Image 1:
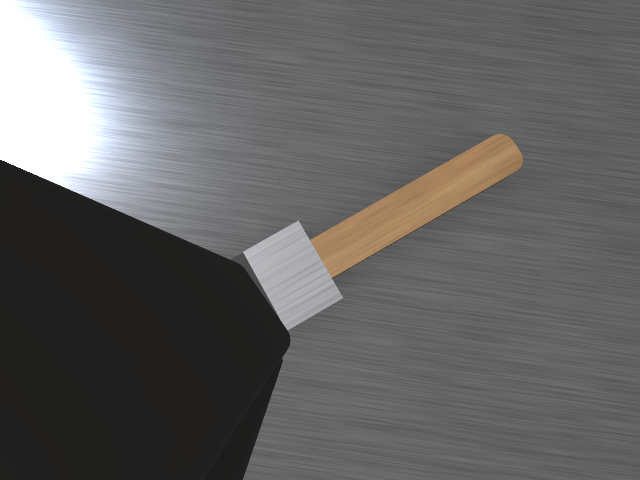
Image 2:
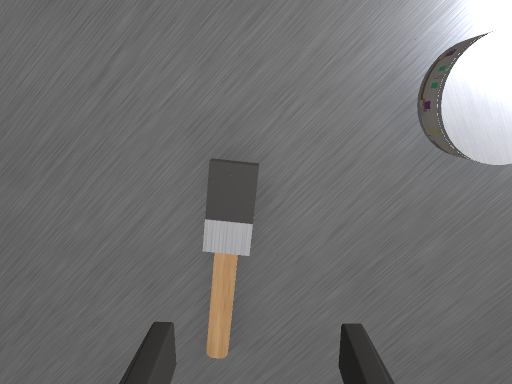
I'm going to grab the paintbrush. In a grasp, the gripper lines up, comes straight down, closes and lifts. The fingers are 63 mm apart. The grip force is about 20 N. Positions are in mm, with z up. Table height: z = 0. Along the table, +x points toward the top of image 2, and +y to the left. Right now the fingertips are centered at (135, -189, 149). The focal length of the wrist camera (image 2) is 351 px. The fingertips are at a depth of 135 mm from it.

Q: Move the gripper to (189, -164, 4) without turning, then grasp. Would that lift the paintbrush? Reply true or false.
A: true

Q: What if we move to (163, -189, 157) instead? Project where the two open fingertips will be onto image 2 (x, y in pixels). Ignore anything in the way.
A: (165, 289) and (349, 290)

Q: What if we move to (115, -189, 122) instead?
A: (190, 344) and (324, 345)

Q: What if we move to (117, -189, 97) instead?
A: (199, 309) and (316, 310)

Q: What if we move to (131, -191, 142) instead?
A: (183, 342) and (338, 344)

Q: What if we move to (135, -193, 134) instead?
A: (191, 321) and (340, 322)

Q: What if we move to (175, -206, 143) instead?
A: (217, 241) and (386, 242)
